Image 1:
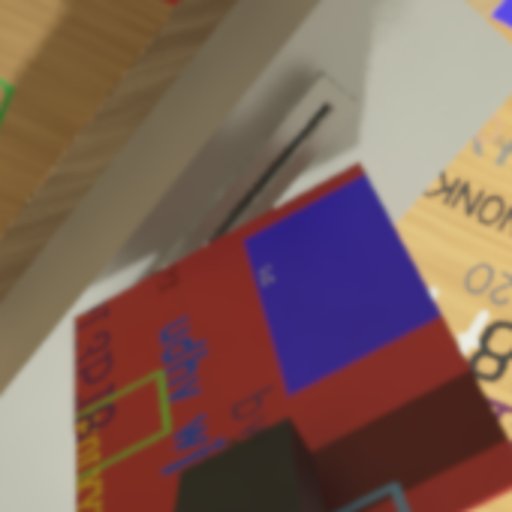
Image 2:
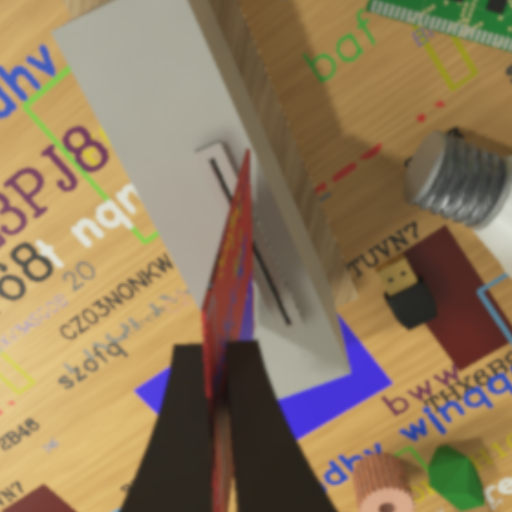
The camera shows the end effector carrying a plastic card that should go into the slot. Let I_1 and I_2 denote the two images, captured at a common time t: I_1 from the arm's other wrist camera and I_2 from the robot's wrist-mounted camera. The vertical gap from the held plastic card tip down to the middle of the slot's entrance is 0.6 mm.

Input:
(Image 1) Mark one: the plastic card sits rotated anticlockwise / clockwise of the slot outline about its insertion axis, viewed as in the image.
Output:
clockwise
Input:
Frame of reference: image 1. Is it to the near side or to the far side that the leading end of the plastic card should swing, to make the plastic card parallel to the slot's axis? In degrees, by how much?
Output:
Far side, 4 degrees
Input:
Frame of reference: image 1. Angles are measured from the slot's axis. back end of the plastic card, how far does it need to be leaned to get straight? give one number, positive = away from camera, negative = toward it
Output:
-4°
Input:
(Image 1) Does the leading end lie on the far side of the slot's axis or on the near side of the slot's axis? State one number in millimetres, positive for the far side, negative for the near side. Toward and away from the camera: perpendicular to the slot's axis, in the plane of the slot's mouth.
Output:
1.0
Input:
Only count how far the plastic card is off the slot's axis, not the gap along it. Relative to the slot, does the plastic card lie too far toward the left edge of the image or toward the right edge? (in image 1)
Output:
It lies too far toward the left edge.
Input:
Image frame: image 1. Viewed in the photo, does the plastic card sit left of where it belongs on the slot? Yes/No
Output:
Yes
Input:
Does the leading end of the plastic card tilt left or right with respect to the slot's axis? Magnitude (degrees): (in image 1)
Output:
Left, 3 degrees
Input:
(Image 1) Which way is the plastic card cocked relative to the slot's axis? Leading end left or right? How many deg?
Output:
Left, 3 degrees
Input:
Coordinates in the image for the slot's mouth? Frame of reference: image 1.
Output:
(220, 233)
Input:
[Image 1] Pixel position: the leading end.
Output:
(215, 241)
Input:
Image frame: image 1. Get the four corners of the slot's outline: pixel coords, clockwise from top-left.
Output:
(320, 108), (326, 113), (128, 349), (122, 345)
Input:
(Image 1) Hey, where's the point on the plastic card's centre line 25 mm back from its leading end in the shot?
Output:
(233, 315)
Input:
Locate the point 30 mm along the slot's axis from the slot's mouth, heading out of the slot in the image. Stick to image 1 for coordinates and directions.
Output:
(231, 310)
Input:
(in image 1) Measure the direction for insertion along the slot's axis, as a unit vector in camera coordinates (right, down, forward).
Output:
[-0.13, -0.48, 0.87]
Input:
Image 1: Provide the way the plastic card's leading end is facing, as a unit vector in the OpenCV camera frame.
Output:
[-0.18, -0.54, 0.82]
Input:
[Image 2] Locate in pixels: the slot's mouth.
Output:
(253, 247)
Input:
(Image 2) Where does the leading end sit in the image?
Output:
(251, 243)
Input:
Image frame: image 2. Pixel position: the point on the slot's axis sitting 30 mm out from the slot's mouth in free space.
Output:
(254, 296)
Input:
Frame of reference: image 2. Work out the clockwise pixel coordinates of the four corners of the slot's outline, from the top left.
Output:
(211, 163), (215, 161), (290, 321), (286, 322)
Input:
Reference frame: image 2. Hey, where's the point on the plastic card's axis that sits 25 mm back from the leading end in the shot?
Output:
(243, 285)
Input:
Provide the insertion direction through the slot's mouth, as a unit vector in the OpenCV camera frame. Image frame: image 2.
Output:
[-0.01, -0.47, 0.88]
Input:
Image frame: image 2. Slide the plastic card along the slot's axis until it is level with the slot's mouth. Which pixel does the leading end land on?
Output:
(250, 242)
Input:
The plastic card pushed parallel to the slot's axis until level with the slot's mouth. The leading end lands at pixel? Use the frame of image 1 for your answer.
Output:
(215, 240)
